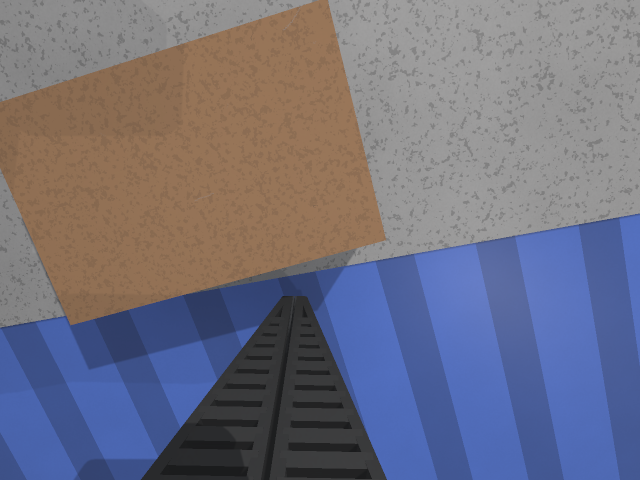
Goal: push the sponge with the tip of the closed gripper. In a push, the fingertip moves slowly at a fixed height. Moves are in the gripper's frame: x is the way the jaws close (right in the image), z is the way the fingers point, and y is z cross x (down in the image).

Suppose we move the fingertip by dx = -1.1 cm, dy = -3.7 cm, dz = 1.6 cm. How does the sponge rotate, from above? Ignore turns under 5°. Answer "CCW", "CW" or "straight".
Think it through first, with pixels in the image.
The push goes from [295, 311] to [266, 208].
In the image, it goes mostly up.
The center of mass is at [206, 179]. Projected to the push's height, it's at [211, 180].
The push's line passes right of the center of mass.
Pushing up, right of the center of mass, turns it counterclockwise.
Answer: CCW

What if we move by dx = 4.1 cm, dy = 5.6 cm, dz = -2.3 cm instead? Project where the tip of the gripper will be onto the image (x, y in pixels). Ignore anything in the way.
[390, 442]

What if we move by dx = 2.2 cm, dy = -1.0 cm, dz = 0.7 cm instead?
[352, 281]

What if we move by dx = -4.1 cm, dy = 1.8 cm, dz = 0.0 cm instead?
[202, 339]
